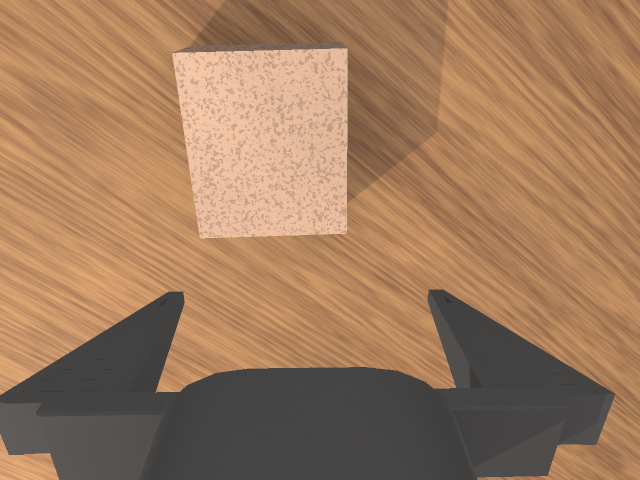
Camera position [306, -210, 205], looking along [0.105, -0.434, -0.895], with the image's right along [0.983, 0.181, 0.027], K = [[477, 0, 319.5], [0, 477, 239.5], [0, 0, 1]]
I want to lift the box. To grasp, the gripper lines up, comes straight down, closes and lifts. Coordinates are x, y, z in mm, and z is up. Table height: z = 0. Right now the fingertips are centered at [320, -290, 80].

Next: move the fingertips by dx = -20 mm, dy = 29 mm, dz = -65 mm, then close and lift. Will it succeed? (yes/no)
yes

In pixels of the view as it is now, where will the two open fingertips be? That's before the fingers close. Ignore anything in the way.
[174, 141] and [364, 141]

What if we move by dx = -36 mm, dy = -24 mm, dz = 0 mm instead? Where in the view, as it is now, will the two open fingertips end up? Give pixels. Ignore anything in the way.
[65, 342] and [300, 340]

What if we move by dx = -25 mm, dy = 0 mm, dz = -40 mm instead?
[141, 229] and [342, 229]

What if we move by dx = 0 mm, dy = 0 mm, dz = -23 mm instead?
[198, 261] and [413, 260]

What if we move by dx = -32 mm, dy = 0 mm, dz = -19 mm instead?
[100, 251] and [324, 250]

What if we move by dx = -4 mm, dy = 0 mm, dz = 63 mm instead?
[85, 478] and [482, 470]

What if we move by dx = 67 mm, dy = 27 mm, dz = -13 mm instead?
[408, 232] and [638, 231]

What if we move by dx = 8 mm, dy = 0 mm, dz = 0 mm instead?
[209, 300] and [452, 298]
